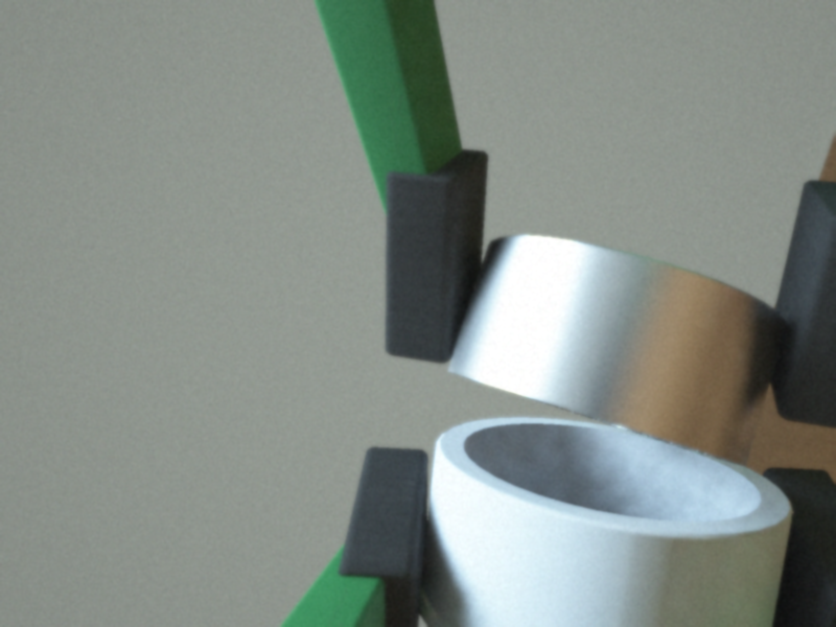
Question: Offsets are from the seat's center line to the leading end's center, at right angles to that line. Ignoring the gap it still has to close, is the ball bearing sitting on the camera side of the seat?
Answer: Yes
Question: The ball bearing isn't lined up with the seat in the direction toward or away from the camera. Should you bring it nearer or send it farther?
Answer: Farther
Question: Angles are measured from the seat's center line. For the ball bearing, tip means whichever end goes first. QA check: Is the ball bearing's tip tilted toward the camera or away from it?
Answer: The tip is tilted 13° toward the camera.
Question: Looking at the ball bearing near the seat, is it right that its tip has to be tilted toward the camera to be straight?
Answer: No
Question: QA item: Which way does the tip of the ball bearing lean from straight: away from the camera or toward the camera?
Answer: The tip leans 13° toward the camera.
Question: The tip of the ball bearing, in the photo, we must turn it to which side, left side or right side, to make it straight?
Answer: right
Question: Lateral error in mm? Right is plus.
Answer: -3.4 mm
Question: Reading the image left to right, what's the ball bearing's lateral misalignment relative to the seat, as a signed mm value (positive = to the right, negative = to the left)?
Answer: -3.4 mm
